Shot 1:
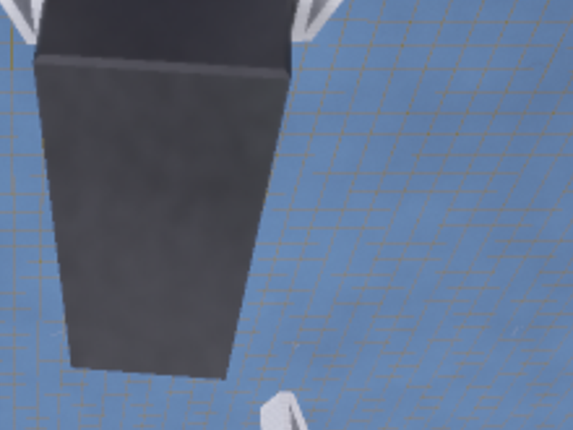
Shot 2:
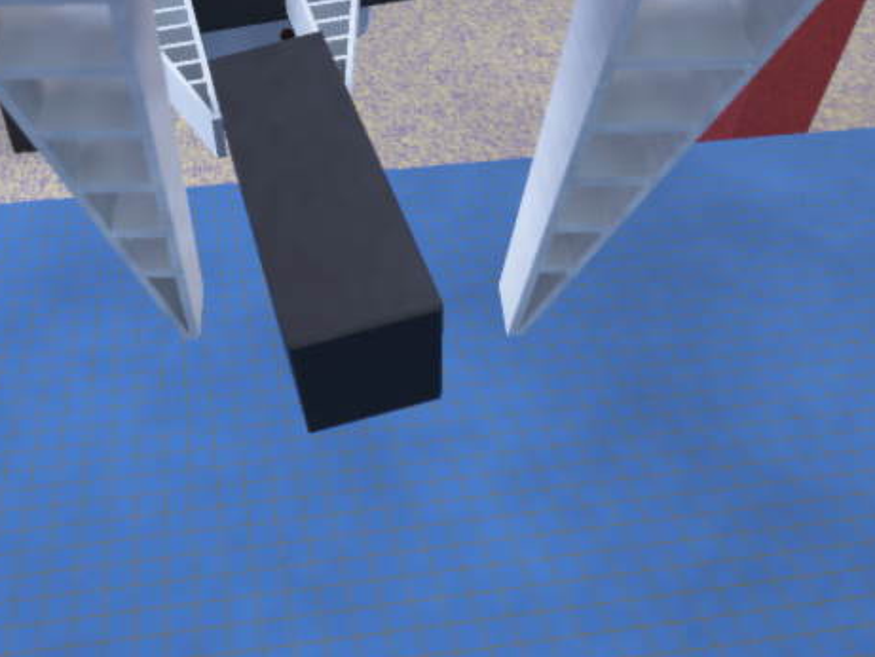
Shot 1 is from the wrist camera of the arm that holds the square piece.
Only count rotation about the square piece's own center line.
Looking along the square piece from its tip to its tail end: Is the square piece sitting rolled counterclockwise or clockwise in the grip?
counterclockwise

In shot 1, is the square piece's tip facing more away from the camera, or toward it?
away

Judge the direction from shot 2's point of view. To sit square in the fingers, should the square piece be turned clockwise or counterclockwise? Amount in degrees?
clockwise, 5 deg
